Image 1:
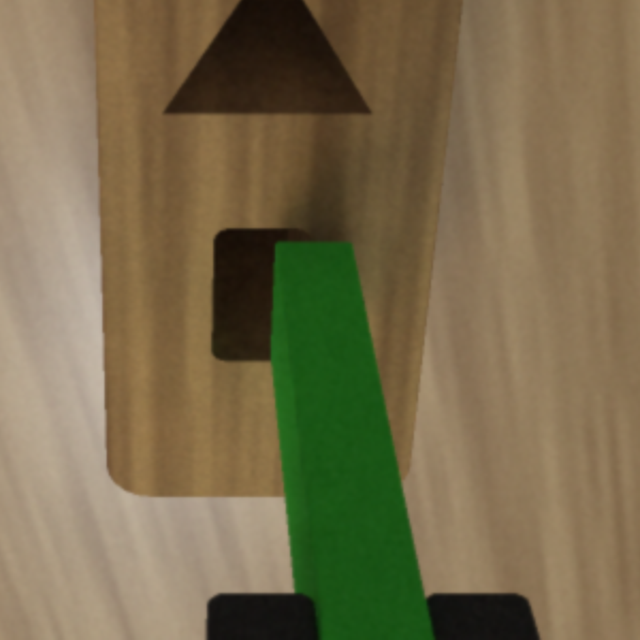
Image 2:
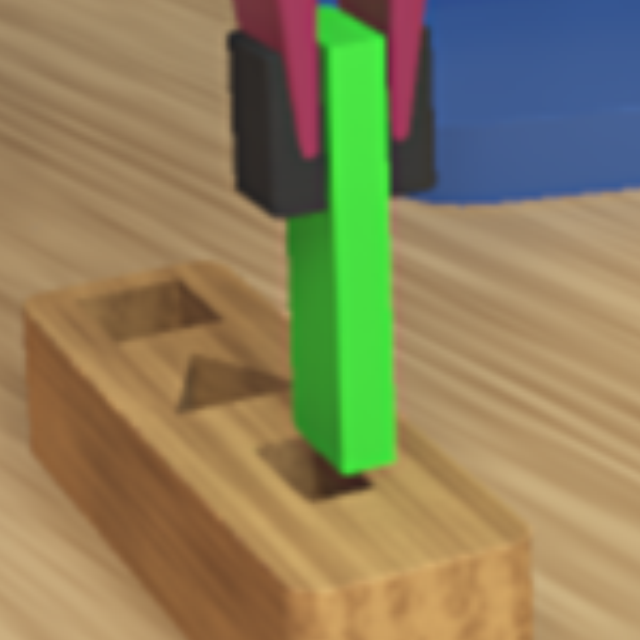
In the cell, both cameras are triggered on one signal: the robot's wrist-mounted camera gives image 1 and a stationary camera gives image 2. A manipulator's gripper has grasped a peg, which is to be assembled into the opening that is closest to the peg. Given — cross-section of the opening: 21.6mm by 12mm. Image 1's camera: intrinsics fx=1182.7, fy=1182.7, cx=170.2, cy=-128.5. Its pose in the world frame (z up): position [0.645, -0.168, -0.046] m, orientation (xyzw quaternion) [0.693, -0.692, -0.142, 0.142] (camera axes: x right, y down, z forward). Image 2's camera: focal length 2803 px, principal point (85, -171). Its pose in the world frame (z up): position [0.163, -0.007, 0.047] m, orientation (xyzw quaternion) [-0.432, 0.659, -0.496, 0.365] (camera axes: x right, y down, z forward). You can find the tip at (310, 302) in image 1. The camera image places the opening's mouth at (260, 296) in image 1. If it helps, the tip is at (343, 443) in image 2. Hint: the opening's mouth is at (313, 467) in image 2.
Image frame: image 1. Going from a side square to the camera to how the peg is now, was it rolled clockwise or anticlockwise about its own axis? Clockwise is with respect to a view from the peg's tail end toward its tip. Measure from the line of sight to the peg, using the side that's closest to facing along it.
Clockwise
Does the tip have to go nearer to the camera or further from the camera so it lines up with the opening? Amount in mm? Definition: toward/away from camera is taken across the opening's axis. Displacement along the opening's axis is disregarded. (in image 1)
Further, 0.4 mm
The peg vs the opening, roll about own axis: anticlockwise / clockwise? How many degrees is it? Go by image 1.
0°
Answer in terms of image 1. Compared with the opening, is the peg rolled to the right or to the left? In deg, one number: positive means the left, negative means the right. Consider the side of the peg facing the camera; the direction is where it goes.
0
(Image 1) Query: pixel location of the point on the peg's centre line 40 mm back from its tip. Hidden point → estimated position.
(357, 614)
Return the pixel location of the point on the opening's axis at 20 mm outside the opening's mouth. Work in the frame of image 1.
(272, 427)
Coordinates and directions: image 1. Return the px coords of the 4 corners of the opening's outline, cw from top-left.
(213, 228), (311, 228), (303, 361), (211, 361)
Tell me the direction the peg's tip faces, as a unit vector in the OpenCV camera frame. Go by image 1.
[0.00, -0.39, 0.92]
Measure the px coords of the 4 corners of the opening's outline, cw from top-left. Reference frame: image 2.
(251, 448), (317, 432), (377, 487), (308, 504)
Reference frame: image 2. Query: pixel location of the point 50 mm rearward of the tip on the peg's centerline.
(334, 151)
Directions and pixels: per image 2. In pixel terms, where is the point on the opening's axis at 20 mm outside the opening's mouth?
(309, 352)
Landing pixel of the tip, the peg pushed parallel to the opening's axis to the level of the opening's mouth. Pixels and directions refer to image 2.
(344, 456)
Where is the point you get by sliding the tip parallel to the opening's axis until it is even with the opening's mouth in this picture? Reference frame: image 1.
(308, 289)
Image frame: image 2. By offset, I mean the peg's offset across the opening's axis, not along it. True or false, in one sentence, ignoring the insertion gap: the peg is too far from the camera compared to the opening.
True, it is too far from the camera.
